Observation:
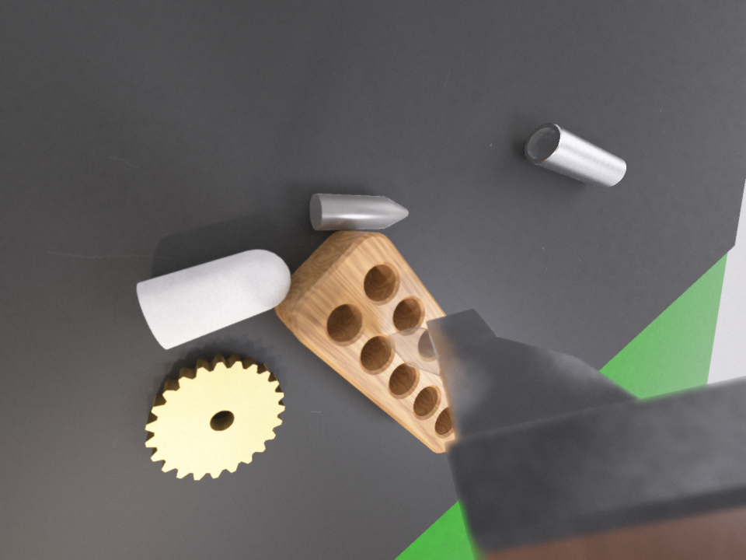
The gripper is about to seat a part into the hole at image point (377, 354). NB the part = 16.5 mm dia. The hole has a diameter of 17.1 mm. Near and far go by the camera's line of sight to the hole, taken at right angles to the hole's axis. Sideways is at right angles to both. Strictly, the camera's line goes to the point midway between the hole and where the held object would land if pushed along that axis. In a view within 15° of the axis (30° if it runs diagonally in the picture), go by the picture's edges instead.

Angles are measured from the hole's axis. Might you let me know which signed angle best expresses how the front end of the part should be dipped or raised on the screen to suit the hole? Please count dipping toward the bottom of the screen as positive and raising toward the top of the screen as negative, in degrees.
-11°
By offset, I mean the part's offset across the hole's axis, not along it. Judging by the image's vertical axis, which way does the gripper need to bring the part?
Down
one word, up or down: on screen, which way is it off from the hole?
up
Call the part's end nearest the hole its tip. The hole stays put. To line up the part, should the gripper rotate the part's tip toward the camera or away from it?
Rotate the tip 5° away from the camera.
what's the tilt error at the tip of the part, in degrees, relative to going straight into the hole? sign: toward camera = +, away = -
+5°
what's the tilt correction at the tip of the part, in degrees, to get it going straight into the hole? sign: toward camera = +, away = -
-5°
